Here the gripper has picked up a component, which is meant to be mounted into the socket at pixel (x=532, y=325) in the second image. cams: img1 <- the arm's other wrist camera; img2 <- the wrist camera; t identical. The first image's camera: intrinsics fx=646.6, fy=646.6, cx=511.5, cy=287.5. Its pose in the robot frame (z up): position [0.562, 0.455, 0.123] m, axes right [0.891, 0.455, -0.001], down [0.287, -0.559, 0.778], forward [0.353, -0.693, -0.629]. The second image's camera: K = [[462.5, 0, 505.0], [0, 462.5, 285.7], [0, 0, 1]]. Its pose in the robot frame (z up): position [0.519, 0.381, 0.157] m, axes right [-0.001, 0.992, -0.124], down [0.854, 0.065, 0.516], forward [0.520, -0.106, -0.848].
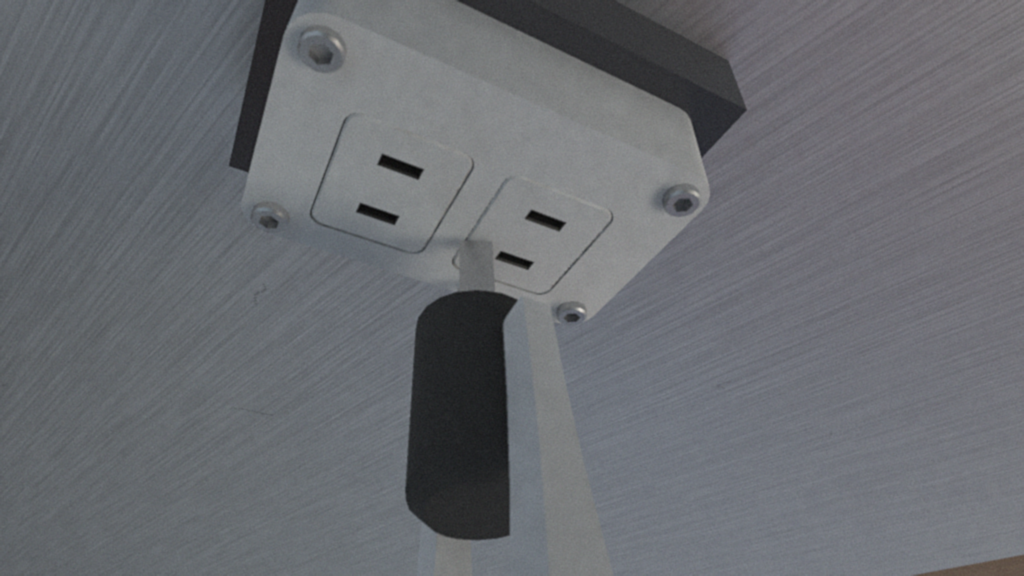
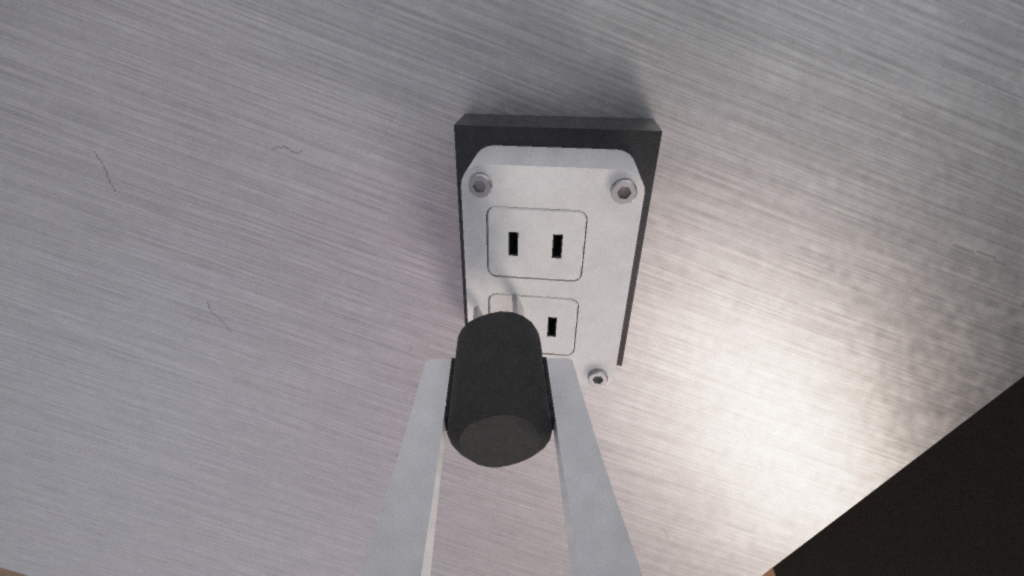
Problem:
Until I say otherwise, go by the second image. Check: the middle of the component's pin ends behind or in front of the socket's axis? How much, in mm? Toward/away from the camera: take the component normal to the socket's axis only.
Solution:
in front, 5.5 mm
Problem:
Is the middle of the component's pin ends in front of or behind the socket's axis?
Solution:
in front
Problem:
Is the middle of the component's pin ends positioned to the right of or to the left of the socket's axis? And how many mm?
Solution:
left, 11.4 mm
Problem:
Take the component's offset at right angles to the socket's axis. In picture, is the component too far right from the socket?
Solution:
No
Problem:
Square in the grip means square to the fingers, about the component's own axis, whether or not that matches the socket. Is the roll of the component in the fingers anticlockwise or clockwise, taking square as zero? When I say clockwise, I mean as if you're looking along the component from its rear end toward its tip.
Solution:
anticlockwise
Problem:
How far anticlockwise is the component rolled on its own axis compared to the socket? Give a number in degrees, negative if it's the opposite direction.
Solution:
22
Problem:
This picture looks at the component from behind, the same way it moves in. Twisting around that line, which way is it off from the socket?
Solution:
Counterclockwise.
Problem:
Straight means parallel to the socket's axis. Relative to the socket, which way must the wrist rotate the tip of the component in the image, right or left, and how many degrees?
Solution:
Right, 8 degrees
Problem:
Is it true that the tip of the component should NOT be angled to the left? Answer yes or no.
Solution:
yes
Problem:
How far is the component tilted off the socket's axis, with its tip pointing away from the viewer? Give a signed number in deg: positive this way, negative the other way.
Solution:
1
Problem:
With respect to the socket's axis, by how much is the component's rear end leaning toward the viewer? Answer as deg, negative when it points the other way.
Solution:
1
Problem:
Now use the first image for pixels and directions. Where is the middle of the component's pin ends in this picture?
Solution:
(473, 266)
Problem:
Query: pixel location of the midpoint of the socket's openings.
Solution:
(529, 241)
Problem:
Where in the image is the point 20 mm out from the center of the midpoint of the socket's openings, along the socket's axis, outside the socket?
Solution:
(531, 325)
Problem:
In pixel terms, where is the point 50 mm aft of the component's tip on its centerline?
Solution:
(480, 496)
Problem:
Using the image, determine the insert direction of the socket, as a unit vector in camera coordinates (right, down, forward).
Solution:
[0.00, -0.78, 0.63]
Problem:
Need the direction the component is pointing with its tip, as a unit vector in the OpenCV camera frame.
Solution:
[-0.06, -0.69, 0.72]
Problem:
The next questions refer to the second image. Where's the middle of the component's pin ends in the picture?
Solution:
(498, 307)
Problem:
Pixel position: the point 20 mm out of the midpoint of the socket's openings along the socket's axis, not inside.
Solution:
(526, 367)
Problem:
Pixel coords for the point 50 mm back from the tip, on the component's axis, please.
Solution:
(499, 433)
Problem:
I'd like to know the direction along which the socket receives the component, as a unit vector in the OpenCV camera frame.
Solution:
[0.12, -0.52, 0.85]
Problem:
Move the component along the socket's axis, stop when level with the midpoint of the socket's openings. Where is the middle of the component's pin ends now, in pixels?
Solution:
(499, 305)
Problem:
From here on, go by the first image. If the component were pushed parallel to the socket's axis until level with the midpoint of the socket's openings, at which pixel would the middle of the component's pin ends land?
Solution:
(474, 262)
